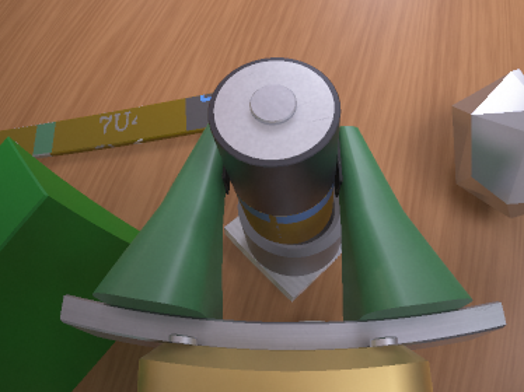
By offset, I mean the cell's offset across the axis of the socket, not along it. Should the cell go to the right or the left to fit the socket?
It should go to the right.

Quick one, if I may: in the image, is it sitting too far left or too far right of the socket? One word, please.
left

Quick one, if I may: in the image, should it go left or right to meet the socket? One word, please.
right

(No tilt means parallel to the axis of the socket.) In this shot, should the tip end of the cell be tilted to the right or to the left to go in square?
It should be tilted to the left.

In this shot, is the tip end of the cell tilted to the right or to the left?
It's tilted to the right.

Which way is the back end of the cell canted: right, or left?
It's canted left.

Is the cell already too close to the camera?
Yes

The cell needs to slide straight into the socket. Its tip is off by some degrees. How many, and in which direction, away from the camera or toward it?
2 degrees, away from the camera.
